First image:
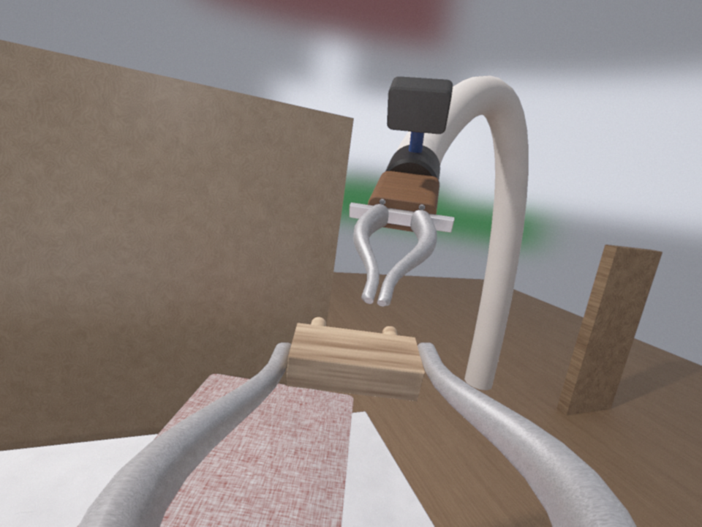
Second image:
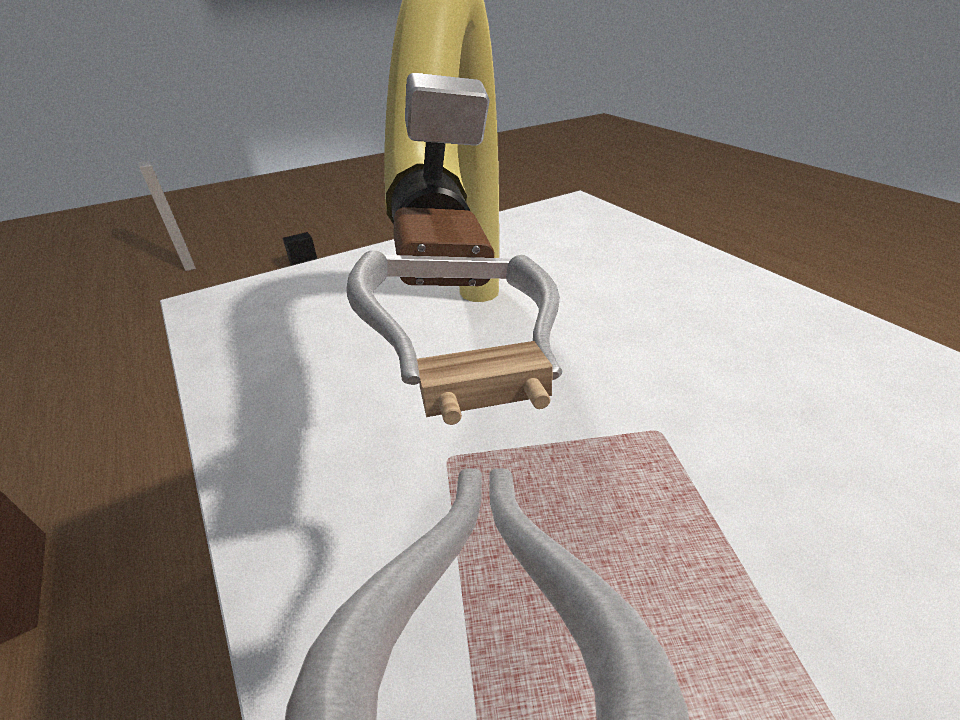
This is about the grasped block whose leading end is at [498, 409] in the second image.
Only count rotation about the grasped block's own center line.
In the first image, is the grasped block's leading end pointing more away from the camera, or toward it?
Away

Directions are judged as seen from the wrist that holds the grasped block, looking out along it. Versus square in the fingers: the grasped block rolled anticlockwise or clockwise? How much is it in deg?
Clockwise, 8°

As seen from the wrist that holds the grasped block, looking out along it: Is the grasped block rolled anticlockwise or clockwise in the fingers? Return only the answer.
Clockwise

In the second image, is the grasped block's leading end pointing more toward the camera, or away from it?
Toward

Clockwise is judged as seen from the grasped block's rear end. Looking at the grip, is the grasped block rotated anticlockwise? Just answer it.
No

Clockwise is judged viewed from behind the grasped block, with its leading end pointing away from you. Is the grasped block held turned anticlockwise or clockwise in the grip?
Clockwise
